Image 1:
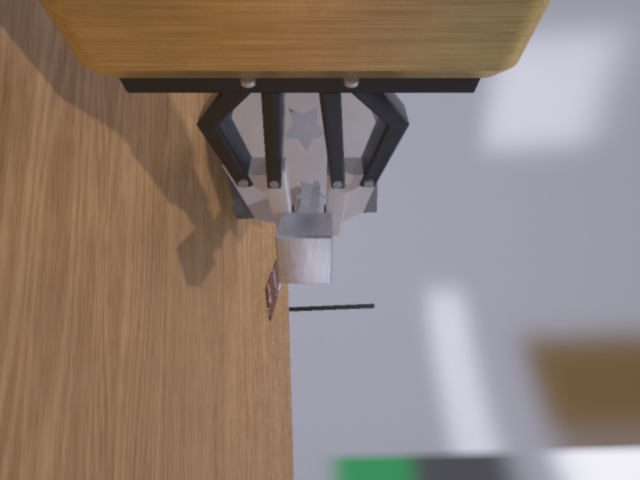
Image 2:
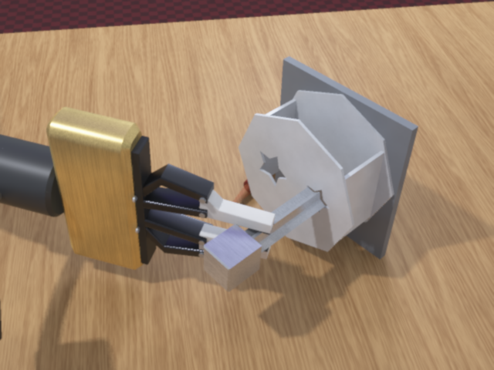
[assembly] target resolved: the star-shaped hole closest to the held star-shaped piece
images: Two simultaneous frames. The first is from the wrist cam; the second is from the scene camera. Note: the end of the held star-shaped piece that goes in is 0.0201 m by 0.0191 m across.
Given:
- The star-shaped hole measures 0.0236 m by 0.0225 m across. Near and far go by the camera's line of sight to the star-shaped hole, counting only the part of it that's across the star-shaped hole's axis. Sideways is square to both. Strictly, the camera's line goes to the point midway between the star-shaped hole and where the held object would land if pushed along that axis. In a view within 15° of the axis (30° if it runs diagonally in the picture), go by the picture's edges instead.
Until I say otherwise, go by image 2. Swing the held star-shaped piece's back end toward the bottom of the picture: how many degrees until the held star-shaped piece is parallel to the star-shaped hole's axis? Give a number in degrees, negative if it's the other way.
-1
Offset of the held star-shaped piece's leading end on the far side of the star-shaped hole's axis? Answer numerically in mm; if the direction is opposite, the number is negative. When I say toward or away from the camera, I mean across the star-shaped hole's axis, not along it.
-2.5
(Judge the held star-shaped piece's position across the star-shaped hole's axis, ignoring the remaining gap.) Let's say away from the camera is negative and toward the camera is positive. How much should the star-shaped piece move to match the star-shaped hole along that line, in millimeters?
-2.5 mm
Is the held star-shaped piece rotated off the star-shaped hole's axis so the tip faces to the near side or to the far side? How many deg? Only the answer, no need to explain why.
0°
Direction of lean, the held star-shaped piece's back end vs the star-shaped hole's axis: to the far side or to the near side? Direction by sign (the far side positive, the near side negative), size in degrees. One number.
0
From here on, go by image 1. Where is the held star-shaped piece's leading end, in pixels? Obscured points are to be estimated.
(312, 195)
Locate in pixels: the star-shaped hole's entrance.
(309, 193)
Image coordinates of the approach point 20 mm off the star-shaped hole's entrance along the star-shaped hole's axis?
(308, 202)
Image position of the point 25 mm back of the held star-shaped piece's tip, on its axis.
(311, 205)
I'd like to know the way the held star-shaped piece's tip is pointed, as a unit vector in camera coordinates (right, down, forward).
[0.01, -0.45, 0.89]
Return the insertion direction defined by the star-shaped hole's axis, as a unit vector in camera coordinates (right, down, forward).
[0.01, -0.44, 0.90]
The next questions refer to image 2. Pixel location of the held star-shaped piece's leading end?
(314, 198)
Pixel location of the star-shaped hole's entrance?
(316, 199)
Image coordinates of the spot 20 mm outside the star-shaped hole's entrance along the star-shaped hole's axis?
(298, 211)
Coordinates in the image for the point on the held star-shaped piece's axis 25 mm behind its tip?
(292, 214)
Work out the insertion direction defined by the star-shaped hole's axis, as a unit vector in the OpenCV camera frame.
[0.73, -0.46, 0.51]
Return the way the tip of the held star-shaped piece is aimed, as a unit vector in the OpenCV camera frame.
[0.72, -0.47, 0.51]
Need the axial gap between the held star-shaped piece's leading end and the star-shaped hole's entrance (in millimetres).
2.4 mm
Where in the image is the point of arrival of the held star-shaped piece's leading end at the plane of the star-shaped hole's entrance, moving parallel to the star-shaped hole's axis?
(316, 197)
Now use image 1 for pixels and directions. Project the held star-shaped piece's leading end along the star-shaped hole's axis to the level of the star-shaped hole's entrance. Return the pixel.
(312, 194)
